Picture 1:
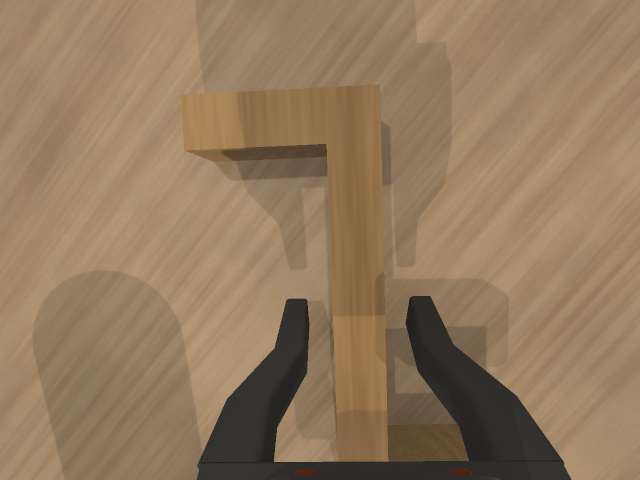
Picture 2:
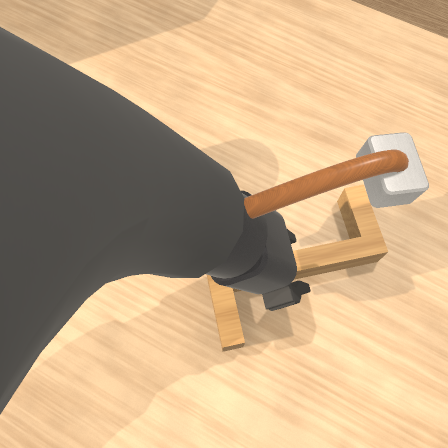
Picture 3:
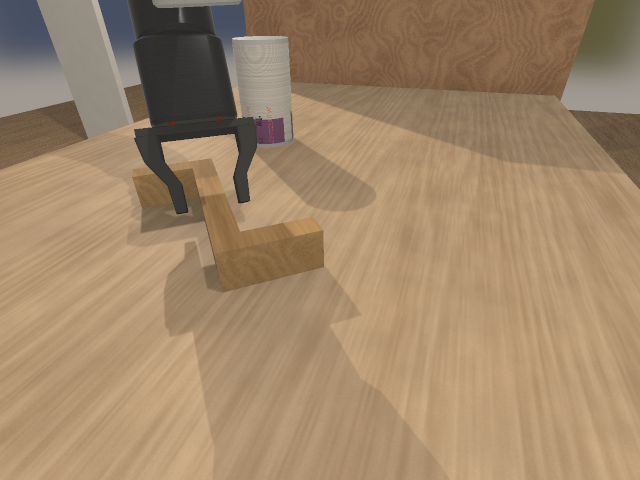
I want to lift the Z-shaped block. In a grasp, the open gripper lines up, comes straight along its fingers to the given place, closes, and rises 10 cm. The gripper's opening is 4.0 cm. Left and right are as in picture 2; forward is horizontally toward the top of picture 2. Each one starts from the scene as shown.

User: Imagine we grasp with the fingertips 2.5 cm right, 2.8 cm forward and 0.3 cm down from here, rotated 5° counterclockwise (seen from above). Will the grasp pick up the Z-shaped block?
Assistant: No

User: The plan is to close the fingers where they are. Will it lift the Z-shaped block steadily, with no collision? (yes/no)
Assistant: yes

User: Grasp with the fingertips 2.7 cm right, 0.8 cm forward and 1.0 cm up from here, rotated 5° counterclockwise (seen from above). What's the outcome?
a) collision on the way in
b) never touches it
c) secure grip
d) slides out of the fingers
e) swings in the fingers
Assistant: c

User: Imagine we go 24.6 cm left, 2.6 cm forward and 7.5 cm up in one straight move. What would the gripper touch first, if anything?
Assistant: The Z-shaped block

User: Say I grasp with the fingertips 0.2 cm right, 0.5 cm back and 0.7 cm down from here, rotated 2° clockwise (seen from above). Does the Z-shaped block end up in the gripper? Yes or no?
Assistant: Yes

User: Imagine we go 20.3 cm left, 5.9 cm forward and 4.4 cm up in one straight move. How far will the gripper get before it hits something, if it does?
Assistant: About 2.4 cm

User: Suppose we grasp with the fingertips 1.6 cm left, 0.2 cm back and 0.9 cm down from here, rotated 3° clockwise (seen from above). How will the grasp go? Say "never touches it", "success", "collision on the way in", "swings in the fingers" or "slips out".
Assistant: success

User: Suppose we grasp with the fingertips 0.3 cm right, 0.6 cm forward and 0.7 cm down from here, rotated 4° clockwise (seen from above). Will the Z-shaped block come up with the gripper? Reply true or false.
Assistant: true

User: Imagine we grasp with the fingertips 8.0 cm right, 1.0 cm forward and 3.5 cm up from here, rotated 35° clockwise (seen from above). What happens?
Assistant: The fingers miss it, and close on air.

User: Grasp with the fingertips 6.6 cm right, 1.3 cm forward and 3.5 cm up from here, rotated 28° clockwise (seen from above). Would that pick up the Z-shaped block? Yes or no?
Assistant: No

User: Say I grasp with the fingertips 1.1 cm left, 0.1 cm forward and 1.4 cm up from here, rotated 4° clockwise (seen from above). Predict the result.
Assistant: It's held firmly, and lifts cleanly.
